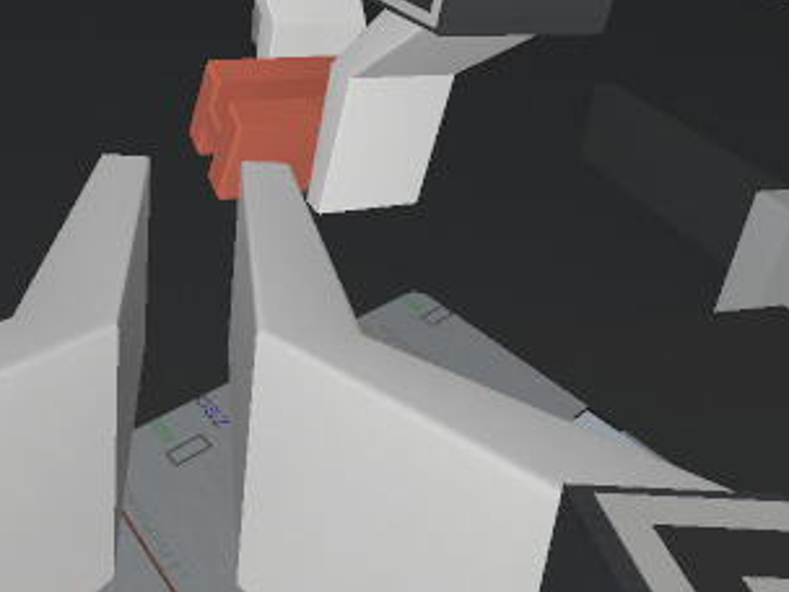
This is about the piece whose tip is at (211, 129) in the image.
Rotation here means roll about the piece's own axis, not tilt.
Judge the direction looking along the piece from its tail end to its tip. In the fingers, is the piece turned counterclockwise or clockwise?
counterclockwise
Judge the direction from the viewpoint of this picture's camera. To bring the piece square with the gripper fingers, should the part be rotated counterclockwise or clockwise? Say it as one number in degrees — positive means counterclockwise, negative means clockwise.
17
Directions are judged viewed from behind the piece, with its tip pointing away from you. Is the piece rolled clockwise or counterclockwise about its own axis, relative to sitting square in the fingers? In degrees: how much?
counterclockwise, 17 deg
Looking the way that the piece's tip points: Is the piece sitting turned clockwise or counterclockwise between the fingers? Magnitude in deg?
counterclockwise, 17 deg
